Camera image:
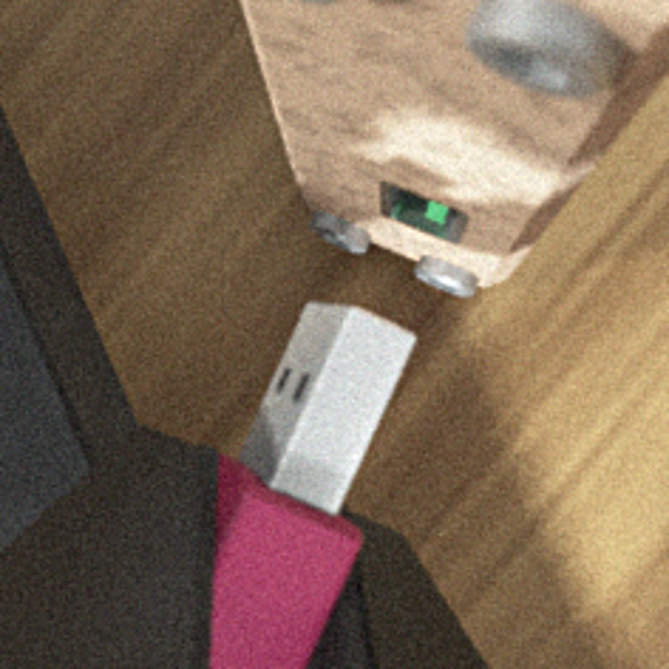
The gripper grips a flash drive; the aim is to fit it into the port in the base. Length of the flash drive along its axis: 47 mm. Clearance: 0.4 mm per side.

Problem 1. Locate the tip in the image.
(359, 316)
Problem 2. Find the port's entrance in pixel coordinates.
(421, 214)
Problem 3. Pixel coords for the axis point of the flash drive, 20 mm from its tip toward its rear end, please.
(231, 600)
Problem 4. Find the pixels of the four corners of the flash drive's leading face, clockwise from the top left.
(307, 299), (353, 304), (419, 335), (365, 327)
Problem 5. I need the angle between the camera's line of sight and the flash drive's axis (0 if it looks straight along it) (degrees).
86 degrees
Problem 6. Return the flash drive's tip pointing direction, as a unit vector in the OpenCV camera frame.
[0.41, -0.91, -0.03]
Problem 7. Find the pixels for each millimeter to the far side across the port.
2.4
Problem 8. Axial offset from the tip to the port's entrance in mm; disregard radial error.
10.2 mm
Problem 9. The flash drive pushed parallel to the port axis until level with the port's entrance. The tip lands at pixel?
(423, 168)
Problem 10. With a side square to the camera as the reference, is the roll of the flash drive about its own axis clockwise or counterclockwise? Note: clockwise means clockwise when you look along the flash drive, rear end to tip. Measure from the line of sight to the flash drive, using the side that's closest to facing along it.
clockwise
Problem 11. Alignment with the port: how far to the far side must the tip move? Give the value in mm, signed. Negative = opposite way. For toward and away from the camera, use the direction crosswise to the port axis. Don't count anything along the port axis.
14.9
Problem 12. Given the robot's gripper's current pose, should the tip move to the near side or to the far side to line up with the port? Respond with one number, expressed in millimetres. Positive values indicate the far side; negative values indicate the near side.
14.9
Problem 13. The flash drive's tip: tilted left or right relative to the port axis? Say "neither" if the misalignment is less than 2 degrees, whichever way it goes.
neither
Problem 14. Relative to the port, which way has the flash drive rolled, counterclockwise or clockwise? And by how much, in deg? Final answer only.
clockwise, 18 degrees
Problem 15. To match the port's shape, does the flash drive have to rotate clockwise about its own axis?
no
